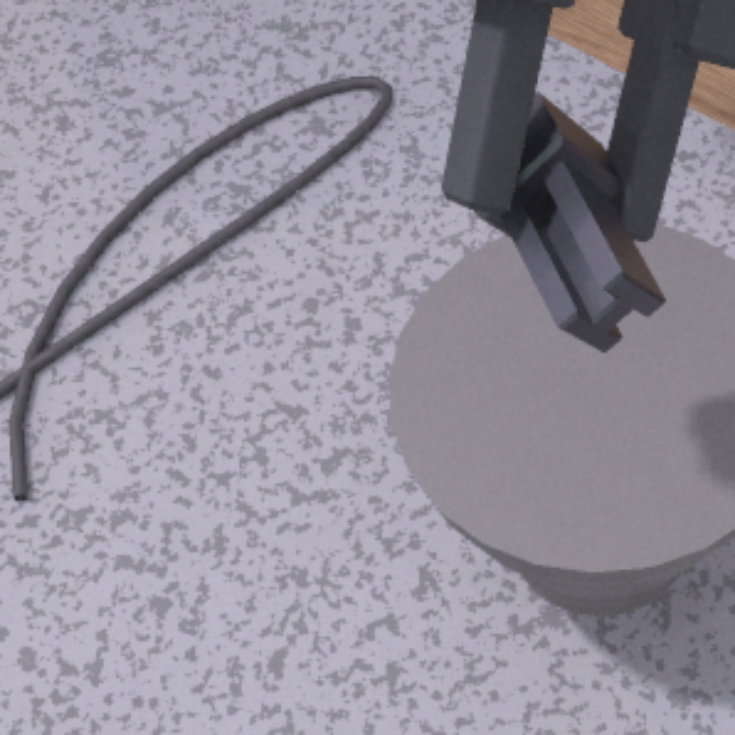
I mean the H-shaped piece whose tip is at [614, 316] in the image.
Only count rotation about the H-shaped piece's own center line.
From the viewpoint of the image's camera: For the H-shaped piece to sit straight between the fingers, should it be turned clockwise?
No

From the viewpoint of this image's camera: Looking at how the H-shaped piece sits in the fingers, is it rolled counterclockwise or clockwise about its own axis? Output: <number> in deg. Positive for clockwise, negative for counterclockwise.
20

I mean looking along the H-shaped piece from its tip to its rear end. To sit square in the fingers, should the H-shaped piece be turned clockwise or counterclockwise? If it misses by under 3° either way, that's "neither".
Counterclockwise

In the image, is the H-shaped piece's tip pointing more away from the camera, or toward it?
Toward

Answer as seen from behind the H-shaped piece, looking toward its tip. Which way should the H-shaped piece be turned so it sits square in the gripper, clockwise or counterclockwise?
Clockwise
